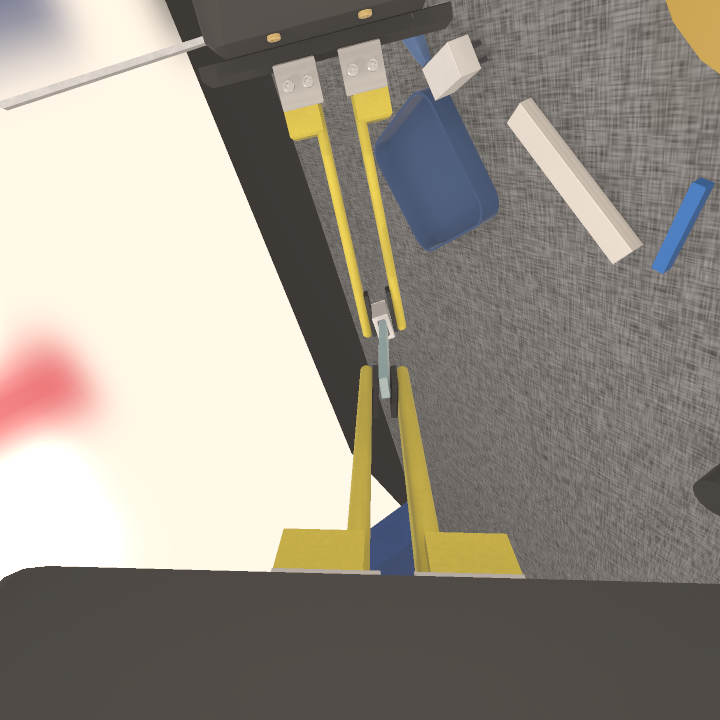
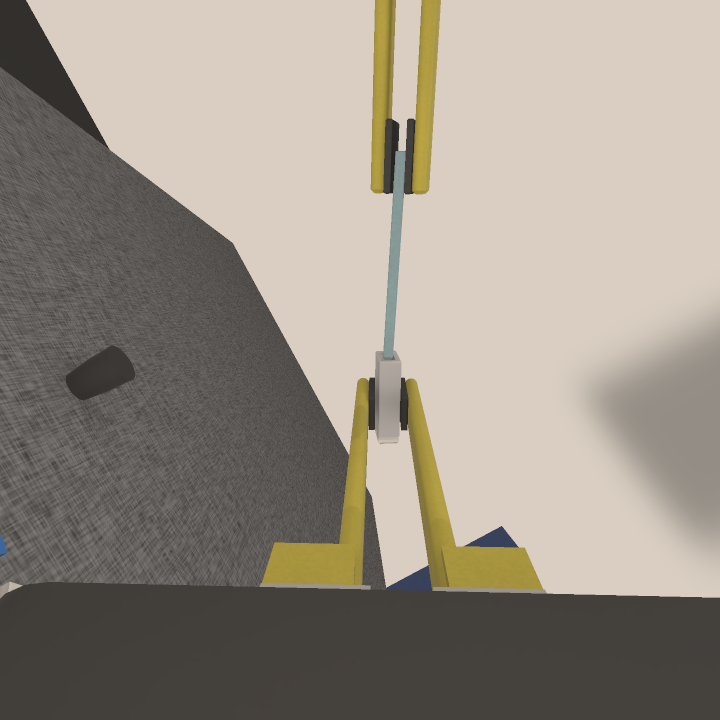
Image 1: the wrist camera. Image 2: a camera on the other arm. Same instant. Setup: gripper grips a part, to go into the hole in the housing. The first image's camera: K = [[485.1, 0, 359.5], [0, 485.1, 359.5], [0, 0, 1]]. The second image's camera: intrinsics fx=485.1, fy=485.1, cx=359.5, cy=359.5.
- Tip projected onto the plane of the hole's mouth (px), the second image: (388, 356)
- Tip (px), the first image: (383, 328)
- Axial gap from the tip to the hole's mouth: 0.3 mm
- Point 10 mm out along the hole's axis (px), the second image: (388, 327)
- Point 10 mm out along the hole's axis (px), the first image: (384, 334)
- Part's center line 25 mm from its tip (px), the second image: (392, 281)
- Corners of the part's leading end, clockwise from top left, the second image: (383, 351), (393, 352), (392, 358), (382, 357)
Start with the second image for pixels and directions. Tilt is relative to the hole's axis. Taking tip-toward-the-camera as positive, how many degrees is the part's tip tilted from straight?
2.3 degrees
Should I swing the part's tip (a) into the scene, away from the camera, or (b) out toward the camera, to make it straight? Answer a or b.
a
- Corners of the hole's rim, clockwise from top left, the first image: (376, 321), (384, 318), (390, 335), (382, 337)
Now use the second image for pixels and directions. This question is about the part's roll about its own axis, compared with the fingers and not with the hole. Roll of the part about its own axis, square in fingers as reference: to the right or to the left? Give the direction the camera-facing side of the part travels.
Right
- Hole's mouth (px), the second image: (388, 356)
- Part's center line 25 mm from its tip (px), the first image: (383, 347)
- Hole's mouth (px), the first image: (383, 328)
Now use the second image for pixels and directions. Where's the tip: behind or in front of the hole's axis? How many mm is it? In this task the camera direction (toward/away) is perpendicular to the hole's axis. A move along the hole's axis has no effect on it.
0.0 mm
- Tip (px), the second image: (388, 355)
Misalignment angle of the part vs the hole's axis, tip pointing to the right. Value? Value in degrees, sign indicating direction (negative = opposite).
-2.3
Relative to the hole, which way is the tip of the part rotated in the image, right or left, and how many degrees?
Left, 2.3 degrees
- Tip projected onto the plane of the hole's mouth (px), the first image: (383, 328)
